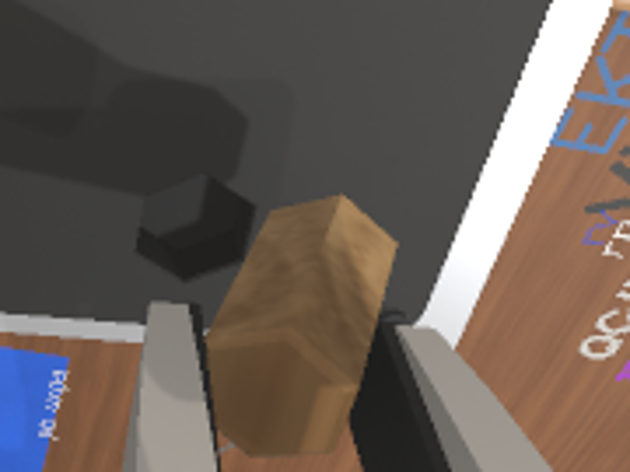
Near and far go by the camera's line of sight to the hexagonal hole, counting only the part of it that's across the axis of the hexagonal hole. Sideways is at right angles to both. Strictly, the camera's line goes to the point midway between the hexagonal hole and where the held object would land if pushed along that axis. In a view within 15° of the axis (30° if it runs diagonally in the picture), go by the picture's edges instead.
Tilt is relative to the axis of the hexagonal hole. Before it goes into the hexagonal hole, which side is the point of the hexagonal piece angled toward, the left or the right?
It's angled toward the right.
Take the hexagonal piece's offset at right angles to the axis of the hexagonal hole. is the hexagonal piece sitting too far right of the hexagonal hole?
yes
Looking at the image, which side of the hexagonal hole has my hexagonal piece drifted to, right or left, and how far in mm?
Right, 20.1 mm
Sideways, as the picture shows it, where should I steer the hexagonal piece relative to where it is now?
Further left
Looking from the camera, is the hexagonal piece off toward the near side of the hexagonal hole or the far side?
Near side
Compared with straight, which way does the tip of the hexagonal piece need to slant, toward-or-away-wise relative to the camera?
Toward the camera
